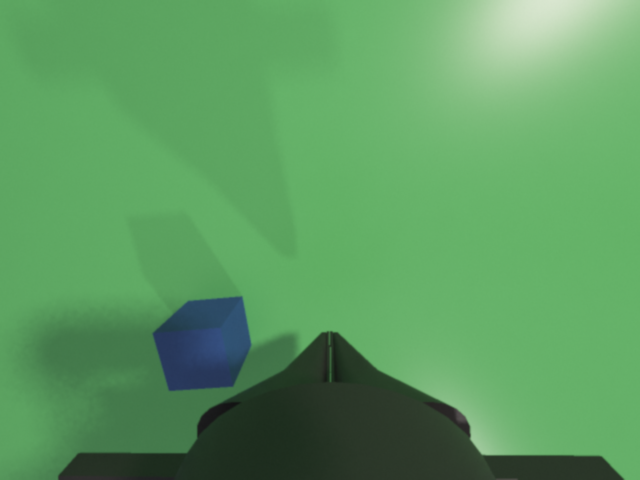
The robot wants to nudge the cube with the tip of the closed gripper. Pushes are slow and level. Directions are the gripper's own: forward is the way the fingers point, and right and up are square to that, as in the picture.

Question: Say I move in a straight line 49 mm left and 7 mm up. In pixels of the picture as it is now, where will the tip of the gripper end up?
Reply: (216, 331)

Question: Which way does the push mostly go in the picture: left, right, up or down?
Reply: left

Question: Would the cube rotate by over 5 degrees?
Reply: Yes
